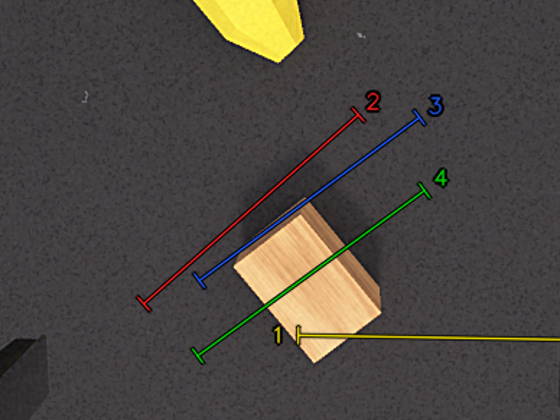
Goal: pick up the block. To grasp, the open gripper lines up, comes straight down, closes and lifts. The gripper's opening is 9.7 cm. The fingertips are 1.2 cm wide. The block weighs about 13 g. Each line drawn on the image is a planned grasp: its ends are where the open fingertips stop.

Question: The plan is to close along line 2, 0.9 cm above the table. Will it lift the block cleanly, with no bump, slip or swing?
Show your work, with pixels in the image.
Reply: Open fingertips: (143, 303) and (358, 114)
Way in: clear.
Between the pads: nothing. They close 0.3 cm to the side of it.
Answer: No.
